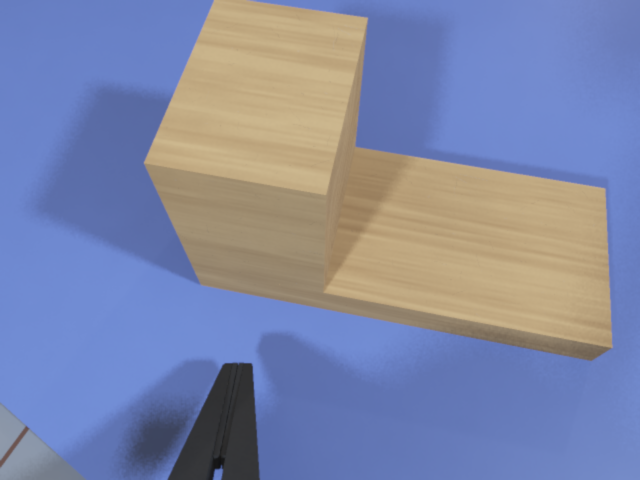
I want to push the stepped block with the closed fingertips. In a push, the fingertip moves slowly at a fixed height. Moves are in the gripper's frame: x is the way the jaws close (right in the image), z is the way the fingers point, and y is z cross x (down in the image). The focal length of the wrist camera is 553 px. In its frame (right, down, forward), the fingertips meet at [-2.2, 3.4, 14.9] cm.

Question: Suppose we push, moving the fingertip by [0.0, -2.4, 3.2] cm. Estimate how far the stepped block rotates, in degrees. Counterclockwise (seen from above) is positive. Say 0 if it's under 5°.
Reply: -11

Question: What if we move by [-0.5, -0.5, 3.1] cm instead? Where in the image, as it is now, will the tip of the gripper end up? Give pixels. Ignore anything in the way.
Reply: [234, 291]

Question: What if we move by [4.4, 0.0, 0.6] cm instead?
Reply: [401, 352]
